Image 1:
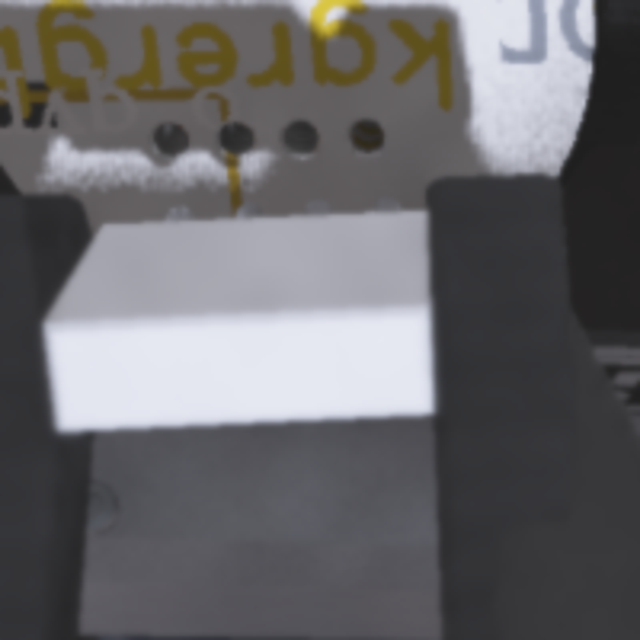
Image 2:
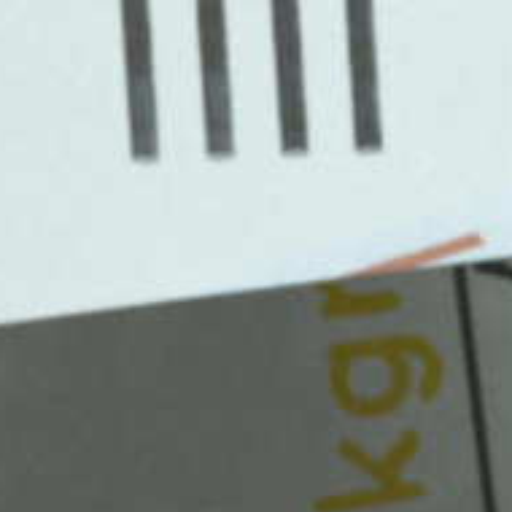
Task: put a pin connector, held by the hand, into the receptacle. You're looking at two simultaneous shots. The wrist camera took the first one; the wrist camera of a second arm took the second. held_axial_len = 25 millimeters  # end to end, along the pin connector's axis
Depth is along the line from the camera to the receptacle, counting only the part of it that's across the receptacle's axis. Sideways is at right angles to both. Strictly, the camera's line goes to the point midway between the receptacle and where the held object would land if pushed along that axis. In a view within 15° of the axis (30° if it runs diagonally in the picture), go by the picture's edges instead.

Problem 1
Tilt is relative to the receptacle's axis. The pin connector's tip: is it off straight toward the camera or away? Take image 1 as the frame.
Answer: Away, by 11.7°.

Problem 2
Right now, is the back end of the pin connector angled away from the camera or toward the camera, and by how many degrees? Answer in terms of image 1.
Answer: Toward the camera, 11.7 degrees

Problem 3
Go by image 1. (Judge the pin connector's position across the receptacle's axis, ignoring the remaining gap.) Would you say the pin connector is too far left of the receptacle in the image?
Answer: No

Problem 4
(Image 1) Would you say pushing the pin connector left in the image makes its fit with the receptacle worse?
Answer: No

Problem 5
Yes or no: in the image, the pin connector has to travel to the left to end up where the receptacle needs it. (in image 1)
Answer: Yes

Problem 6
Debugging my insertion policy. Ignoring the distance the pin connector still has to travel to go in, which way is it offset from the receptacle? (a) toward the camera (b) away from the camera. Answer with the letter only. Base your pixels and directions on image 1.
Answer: b

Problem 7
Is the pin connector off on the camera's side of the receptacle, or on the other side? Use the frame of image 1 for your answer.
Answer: the other side

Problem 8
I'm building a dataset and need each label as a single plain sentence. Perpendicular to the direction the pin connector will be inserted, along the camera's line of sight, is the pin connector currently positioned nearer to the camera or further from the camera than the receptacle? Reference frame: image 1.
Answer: It is positioned further from the camera.
